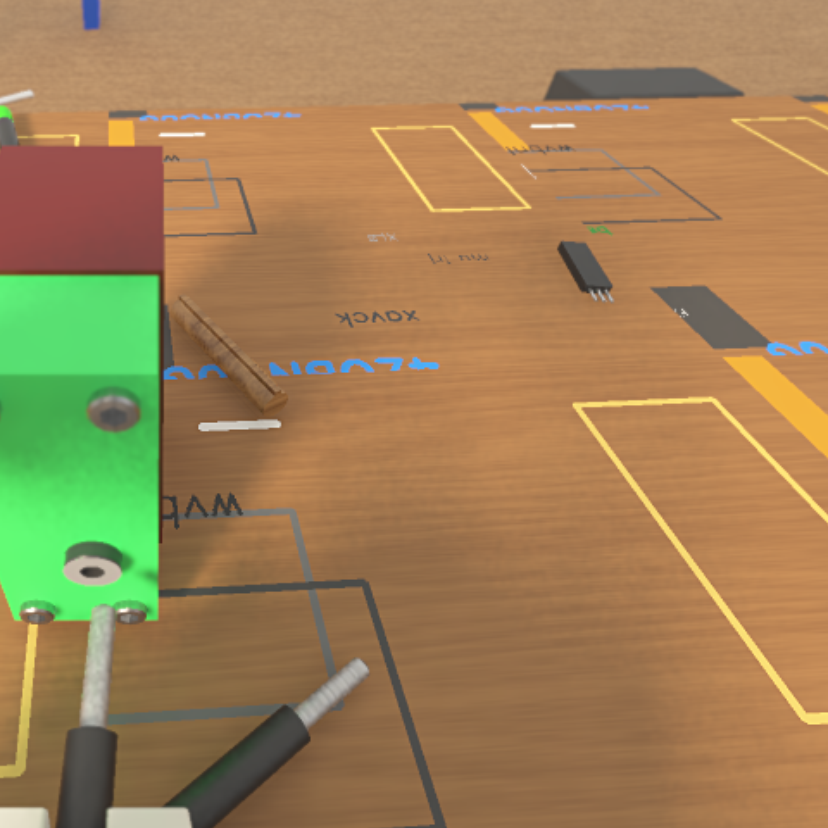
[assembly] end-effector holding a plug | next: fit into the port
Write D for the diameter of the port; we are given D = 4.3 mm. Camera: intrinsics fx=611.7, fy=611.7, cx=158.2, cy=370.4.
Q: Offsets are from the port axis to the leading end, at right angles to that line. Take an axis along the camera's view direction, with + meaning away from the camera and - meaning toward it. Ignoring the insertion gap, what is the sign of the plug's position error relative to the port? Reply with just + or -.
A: -

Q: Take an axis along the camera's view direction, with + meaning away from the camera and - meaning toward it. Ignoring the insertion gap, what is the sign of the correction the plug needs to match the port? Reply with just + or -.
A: +

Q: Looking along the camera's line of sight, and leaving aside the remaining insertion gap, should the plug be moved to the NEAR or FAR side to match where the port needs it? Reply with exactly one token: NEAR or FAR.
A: FAR

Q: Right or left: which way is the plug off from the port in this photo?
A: It's off to the right.

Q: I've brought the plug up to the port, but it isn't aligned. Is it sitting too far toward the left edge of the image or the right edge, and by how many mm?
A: The right edge, 2.4 mm

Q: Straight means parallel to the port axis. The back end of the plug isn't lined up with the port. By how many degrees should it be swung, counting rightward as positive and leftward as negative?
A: +2°

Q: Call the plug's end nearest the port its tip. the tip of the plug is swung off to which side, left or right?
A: right
